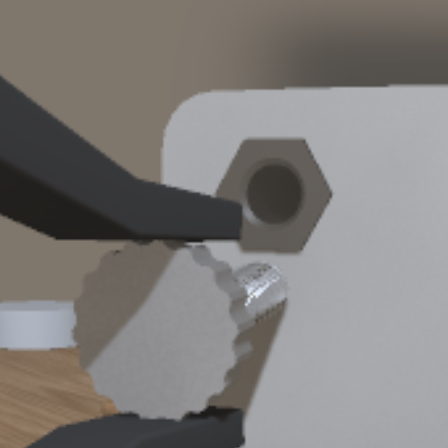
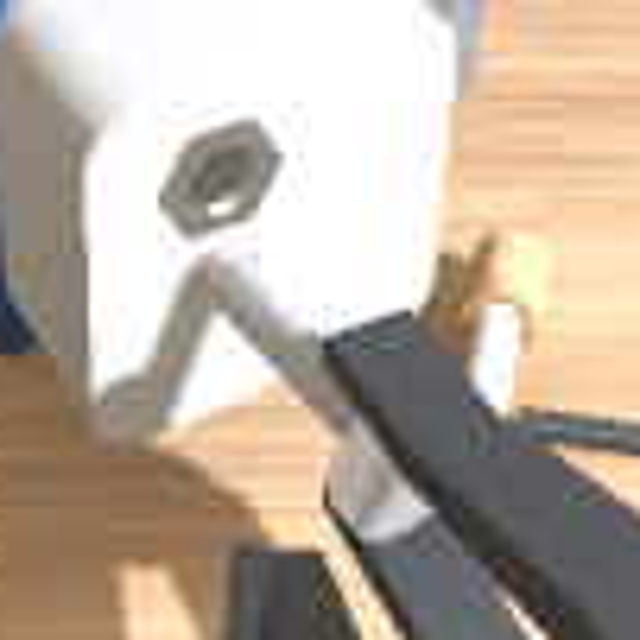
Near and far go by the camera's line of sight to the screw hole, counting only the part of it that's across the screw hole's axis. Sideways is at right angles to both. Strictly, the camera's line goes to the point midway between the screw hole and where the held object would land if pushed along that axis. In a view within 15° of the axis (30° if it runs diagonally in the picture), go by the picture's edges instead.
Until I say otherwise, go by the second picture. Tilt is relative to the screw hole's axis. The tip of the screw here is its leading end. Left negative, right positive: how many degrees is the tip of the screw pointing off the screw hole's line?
-4°
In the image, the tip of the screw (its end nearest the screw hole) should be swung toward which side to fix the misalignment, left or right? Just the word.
right
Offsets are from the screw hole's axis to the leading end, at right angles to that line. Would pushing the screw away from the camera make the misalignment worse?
Yes
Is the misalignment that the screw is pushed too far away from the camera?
Yes
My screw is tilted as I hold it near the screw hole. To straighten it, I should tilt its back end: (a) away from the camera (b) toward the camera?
b
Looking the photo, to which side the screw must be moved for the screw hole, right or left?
Right
